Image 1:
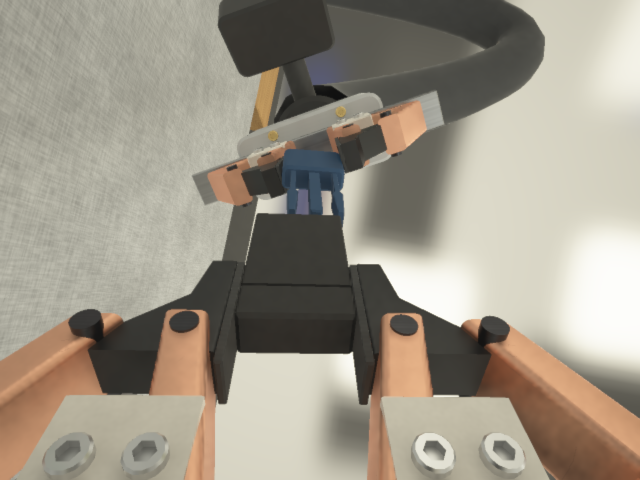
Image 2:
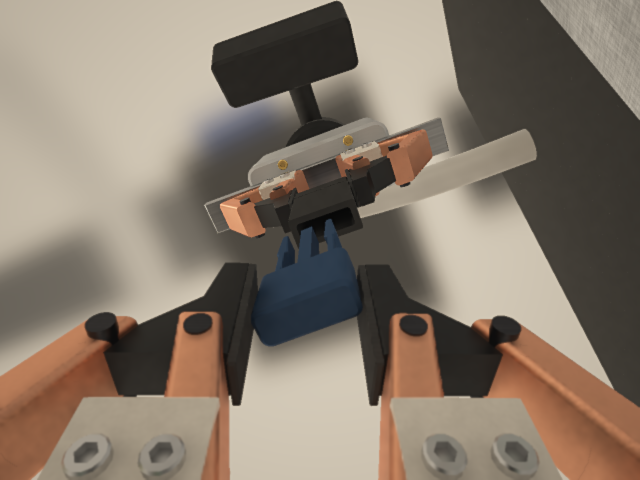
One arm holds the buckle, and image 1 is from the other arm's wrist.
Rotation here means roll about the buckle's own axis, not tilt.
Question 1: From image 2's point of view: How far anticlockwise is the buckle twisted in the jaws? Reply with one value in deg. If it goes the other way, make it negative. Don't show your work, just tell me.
24
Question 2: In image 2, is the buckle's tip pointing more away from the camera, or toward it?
away
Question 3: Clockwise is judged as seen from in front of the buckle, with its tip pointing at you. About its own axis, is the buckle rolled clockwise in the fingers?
yes
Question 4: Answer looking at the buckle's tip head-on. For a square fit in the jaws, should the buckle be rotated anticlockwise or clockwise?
anticlockwise
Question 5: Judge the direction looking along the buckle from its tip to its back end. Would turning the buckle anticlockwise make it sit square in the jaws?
yes
